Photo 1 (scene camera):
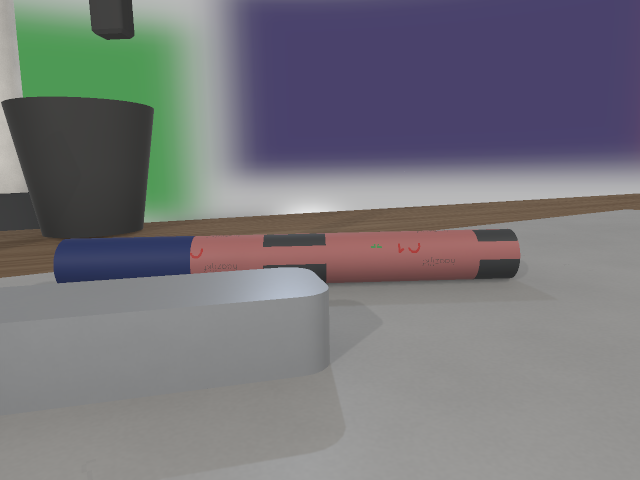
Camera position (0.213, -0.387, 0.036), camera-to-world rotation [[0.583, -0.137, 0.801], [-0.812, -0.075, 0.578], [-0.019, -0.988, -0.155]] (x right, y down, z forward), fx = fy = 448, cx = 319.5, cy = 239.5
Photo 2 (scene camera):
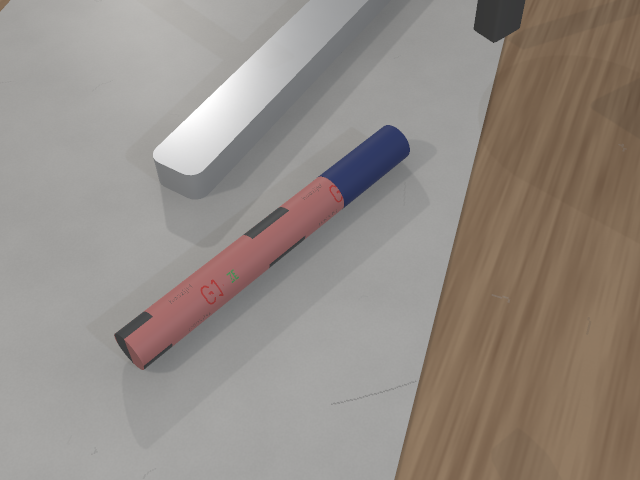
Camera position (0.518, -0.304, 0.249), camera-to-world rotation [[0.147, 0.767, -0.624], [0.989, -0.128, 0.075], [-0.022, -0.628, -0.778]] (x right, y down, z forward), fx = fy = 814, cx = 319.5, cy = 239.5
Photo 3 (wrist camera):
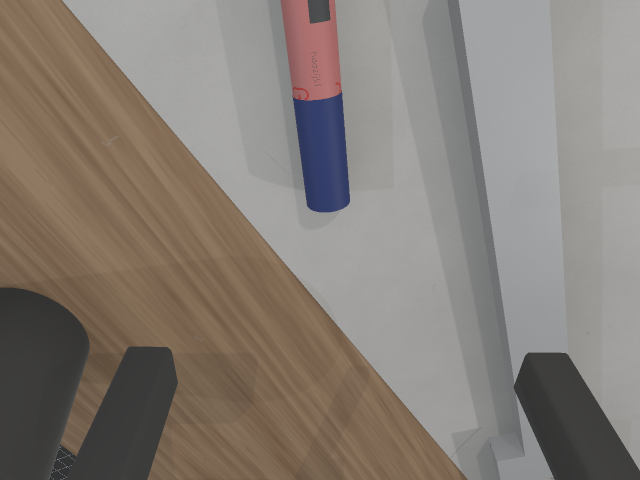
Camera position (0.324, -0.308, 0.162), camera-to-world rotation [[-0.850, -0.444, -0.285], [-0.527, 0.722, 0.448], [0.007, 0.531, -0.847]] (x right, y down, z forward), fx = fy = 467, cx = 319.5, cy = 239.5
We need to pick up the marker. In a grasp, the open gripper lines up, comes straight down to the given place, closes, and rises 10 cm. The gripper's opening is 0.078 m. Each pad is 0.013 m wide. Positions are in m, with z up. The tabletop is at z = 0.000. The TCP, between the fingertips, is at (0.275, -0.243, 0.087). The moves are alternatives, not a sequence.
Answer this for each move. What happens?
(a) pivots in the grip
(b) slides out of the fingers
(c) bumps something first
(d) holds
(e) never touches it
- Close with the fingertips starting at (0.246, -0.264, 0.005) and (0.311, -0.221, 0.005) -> d
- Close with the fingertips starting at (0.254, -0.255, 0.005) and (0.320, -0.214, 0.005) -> d
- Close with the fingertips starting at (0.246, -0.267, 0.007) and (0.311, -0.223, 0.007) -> d
